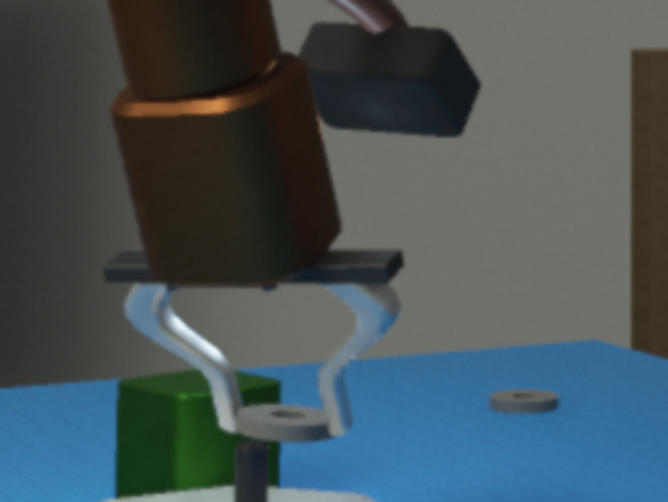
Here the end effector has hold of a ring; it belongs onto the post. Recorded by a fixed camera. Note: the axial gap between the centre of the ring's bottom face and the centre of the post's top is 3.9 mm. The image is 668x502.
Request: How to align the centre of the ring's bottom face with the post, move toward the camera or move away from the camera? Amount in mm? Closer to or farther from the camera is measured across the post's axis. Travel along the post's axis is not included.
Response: Hard to tell from this view: probably between 6.0 mm toward and 12.0 mm away. I'd look again from closer, or from another side.
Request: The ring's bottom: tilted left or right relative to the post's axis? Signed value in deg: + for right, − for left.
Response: -5
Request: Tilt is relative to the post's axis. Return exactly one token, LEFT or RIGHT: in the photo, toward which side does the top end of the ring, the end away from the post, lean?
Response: RIGHT
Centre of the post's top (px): (251, 442)
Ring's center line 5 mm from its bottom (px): (288, 415)
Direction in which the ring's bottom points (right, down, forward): [-0.09, 0.99, -0.11]
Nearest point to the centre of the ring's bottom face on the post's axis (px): (252, 430)
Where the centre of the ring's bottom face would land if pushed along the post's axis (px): (286, 444)
